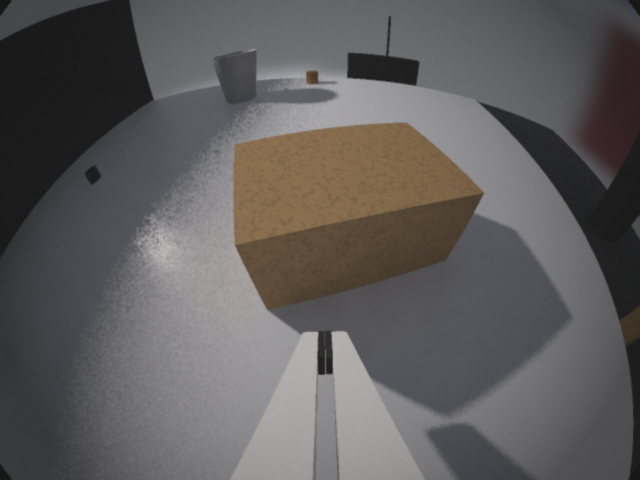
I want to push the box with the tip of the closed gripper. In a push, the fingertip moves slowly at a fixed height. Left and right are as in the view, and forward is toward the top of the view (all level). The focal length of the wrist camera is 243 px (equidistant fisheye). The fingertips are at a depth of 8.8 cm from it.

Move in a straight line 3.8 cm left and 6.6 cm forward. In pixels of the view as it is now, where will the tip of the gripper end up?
(255, 217)

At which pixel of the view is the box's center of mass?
(347, 201)

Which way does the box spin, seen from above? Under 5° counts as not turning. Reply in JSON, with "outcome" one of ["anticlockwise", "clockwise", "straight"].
{"outcome": "clockwise"}
